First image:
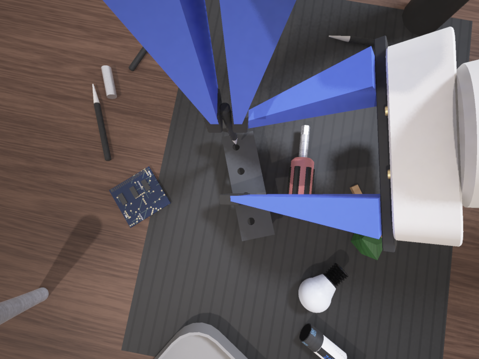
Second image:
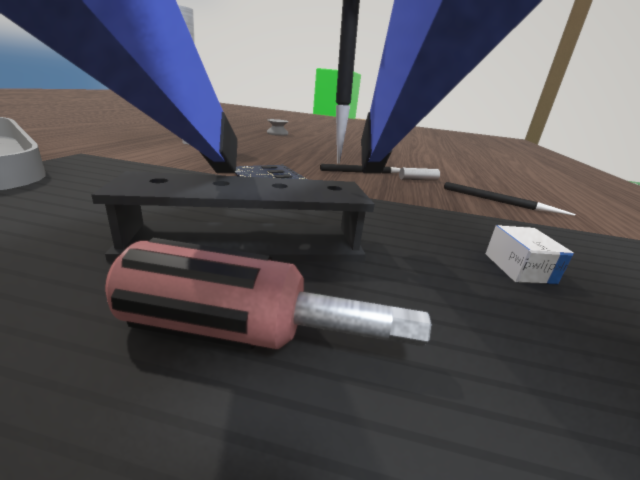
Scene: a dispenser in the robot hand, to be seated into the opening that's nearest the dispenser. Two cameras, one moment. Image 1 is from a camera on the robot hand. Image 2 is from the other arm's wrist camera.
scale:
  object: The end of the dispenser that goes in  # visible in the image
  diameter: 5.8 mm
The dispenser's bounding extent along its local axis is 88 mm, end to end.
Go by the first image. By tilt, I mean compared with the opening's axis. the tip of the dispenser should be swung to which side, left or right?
left
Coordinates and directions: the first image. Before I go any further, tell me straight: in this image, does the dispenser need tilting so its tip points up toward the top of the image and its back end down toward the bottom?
No
